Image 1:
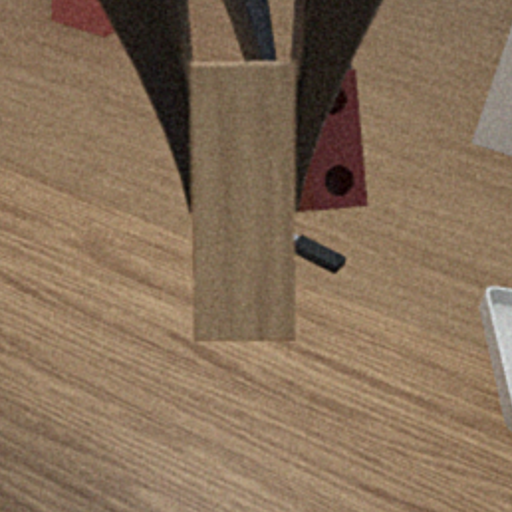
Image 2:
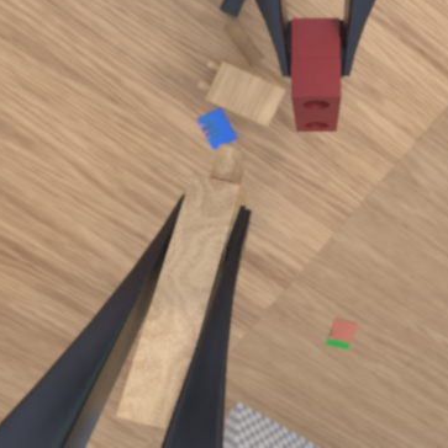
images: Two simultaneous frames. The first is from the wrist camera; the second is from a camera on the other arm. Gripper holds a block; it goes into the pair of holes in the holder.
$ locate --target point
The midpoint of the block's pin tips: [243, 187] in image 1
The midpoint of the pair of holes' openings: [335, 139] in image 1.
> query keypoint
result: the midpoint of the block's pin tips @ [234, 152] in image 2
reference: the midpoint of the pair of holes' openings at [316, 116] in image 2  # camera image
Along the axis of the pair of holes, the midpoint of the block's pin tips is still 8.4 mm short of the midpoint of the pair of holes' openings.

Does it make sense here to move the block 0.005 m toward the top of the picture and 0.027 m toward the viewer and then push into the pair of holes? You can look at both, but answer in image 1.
No. That move goes the wrong way. Swing the block's rear end 14° away from the viewer, pivoting on its tip. Turn it 4° anticlockwise, as seen from its rear end. Move the block 0.005 m toward the top of the picture and 0.027 m away from the viewer. Then guide it straight in.
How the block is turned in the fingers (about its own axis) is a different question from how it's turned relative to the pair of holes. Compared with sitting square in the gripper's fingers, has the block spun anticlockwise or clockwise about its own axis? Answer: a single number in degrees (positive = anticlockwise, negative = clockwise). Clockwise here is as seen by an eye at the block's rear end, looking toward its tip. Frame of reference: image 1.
0
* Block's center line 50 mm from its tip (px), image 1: [243, 197]
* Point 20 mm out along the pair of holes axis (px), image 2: [316, 184]
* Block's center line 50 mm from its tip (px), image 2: [183, 327]
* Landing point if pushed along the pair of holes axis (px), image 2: [235, 126]
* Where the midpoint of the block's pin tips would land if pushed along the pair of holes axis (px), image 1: [234, 189]
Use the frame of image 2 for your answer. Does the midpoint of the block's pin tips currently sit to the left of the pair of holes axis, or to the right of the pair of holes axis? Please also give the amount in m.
Left, 0.024 m
